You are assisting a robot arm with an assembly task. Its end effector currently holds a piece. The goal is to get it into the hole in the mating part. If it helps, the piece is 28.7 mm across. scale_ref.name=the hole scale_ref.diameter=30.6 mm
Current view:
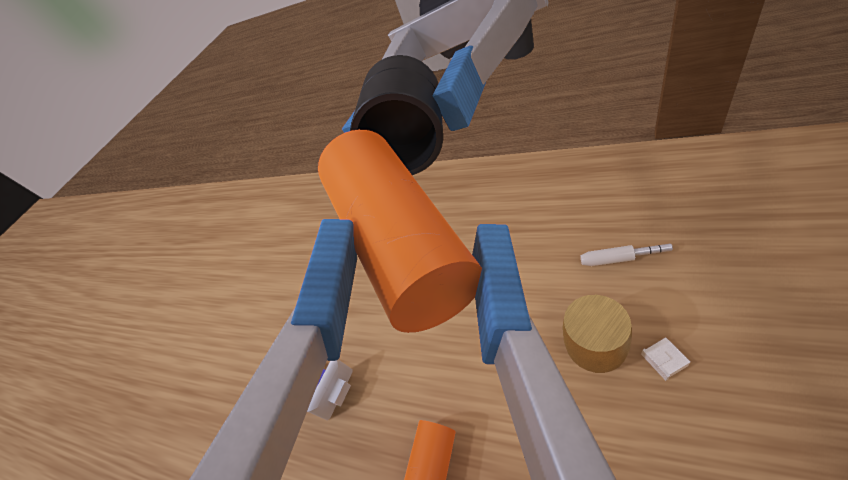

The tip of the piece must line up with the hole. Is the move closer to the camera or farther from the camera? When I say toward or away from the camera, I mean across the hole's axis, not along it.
Closer

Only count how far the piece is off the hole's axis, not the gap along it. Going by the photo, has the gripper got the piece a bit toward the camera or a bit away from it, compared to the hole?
A bit away from the camera, 8.6 mm.
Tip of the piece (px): (356, 164)
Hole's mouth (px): (396, 138)
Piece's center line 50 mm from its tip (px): (412, 256)
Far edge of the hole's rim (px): (389, 171)
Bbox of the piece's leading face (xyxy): [318, 129, 391, 195]
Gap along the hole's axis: 0.0104 m
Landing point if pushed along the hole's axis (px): (359, 150)
